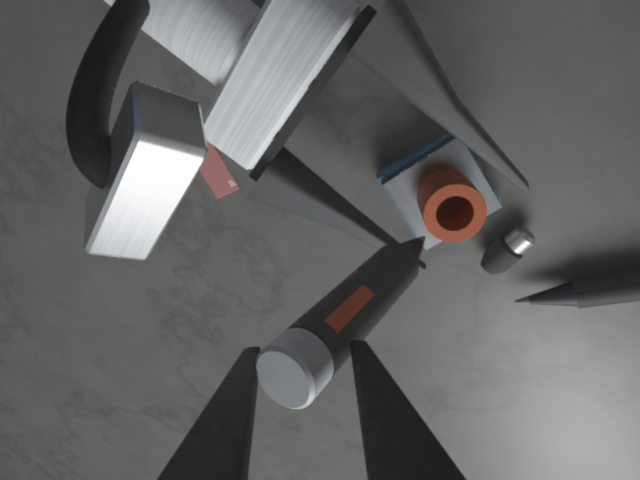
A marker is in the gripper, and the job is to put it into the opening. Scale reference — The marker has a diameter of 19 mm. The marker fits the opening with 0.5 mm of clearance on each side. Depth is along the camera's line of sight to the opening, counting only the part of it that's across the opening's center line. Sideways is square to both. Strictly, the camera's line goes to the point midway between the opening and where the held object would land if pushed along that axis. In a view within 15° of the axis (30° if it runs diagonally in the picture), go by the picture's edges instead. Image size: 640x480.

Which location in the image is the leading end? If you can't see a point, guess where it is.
[423, 237]
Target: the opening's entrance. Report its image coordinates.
[454, 213]
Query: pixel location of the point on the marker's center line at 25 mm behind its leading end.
[405, 255]
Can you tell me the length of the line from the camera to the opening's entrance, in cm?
25.5 cm
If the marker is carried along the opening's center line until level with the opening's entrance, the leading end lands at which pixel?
[416, 216]
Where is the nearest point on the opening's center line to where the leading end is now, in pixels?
[466, 235]
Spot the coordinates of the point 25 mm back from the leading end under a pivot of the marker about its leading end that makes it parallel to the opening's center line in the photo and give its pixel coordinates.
[430, 259]
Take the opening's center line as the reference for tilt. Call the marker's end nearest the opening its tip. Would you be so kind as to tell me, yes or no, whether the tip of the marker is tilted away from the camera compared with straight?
Yes
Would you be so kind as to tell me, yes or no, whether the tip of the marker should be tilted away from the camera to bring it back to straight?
No
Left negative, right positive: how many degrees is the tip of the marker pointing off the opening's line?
21°
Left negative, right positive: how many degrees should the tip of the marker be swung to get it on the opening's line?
-21°
